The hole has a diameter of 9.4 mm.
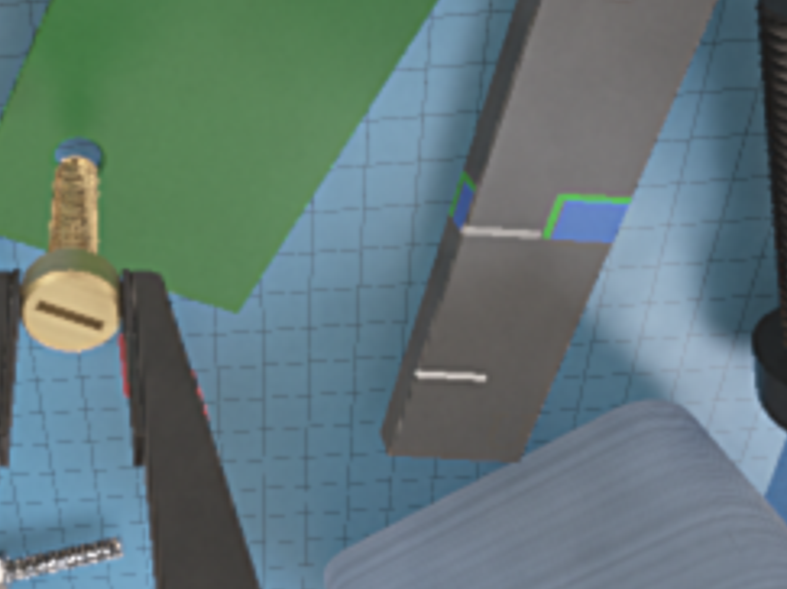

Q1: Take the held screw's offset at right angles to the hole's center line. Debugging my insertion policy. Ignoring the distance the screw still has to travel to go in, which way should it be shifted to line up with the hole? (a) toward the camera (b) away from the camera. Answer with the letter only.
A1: b

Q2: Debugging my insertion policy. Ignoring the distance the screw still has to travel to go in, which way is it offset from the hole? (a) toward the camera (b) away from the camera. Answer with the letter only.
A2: a

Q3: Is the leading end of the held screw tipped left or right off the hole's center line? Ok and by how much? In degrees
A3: Right, 0.8°

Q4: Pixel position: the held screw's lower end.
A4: (76, 173)

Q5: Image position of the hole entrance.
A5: (78, 160)

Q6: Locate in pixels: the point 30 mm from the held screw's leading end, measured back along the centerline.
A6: (71, 282)

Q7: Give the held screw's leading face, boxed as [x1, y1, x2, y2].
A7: [55, 156, 97, 191]

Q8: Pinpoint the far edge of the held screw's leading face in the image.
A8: (76, 191)

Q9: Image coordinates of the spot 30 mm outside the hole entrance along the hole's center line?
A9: (76, 257)

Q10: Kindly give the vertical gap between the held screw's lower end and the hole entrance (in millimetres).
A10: 10.2 mm

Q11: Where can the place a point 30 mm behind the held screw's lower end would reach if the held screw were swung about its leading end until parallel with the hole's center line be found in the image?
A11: (74, 281)
